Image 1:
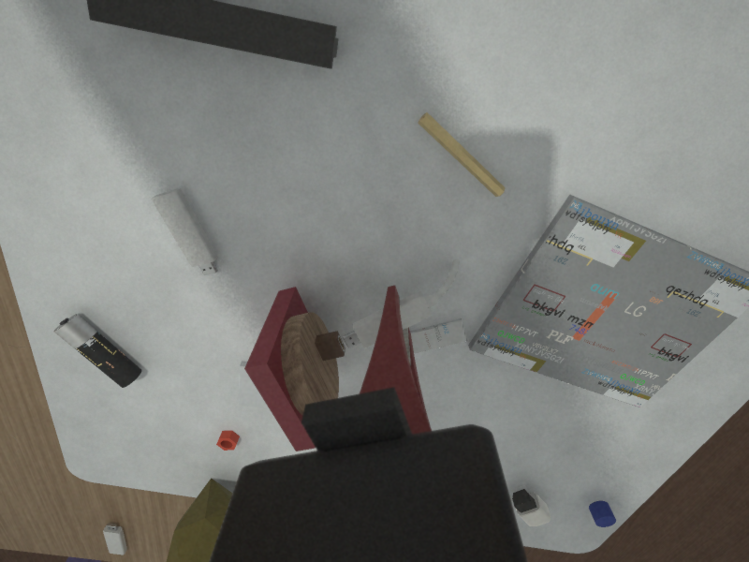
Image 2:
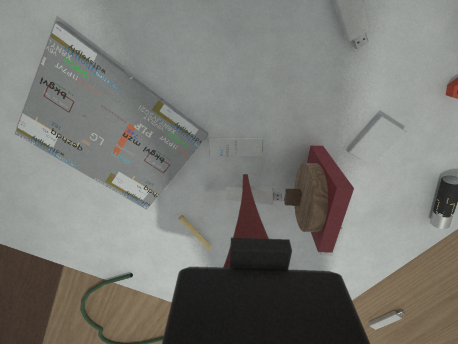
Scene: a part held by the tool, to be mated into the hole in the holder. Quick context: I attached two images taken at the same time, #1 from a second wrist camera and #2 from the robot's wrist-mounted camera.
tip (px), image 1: (345, 342)
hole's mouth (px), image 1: (341, 343)
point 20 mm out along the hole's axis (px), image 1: (378, 335)
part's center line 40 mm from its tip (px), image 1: (416, 307)
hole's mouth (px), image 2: (285, 197)
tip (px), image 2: (282, 197)
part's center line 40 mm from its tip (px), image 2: (233, 192)
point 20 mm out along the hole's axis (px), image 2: (259, 196)
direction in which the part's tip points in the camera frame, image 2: [0.96, 0.07, -0.28]
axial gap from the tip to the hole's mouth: 2.4 mm
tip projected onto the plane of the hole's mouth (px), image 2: (285, 197)
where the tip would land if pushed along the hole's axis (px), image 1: (341, 343)
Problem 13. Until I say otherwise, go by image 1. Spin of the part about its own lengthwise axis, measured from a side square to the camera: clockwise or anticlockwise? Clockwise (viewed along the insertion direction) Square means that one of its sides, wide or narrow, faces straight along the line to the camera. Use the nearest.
anticlockwise
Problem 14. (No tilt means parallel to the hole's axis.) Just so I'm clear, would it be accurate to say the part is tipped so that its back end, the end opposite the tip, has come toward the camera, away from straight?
No
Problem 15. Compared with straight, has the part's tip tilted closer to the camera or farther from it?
Closer to the camera.
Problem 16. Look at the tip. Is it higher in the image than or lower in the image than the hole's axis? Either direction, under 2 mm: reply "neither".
neither
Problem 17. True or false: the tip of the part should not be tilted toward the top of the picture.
False
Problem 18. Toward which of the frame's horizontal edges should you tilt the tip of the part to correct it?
Toward the top edge
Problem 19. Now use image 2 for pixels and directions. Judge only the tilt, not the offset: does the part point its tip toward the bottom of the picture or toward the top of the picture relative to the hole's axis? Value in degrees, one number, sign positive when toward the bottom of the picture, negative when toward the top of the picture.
4
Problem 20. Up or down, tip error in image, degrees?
Down 4°
